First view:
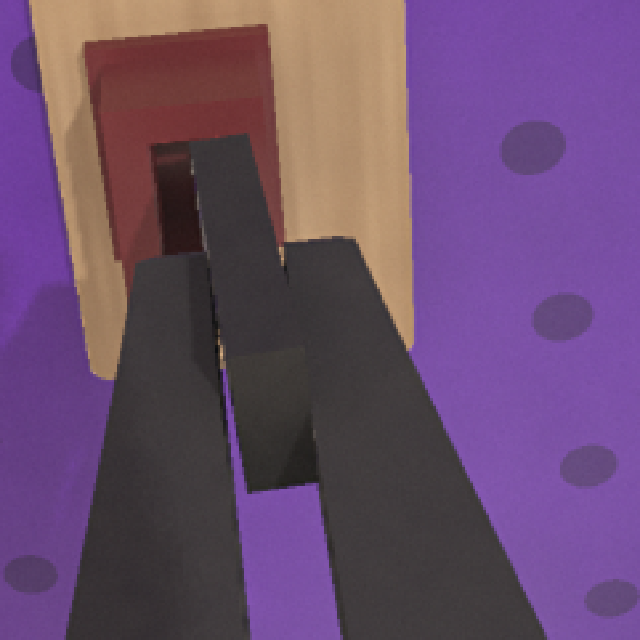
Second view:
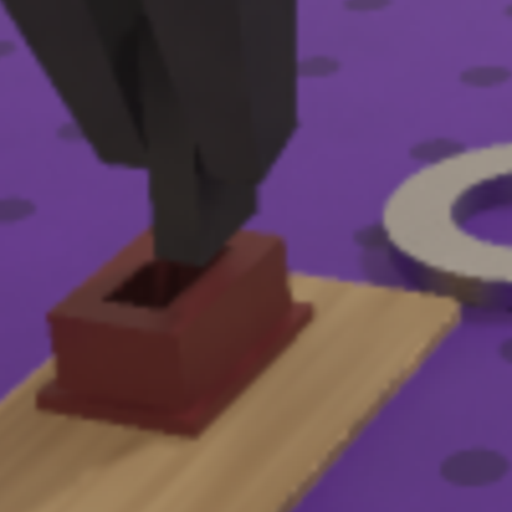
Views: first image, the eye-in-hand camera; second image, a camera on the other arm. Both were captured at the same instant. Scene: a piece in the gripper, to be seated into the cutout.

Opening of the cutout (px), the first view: [192, 204]
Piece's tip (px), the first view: [226, 196]
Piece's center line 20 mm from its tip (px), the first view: [254, 325]
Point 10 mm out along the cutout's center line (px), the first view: [197, 263]
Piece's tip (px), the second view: [207, 233]
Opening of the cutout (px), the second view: [168, 273]
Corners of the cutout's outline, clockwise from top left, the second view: [104, 299], [174, 238], [230, 247], [162, 309]
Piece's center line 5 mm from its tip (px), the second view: [205, 197]
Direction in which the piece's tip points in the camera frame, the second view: [-0.02, 0.88, 0.48]
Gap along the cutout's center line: 0.41 cm
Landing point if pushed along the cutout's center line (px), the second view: [211, 263]
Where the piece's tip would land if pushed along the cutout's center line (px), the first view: [223, 174]

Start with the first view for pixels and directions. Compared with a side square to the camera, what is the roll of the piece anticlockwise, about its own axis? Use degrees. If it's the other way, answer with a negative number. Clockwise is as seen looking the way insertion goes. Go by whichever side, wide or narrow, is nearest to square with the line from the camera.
-4

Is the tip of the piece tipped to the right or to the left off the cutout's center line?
Left

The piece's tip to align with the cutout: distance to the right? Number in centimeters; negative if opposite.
-0.38

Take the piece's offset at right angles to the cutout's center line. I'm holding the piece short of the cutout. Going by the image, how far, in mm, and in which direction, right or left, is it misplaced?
3.8 mm, right

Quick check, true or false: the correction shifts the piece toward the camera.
False
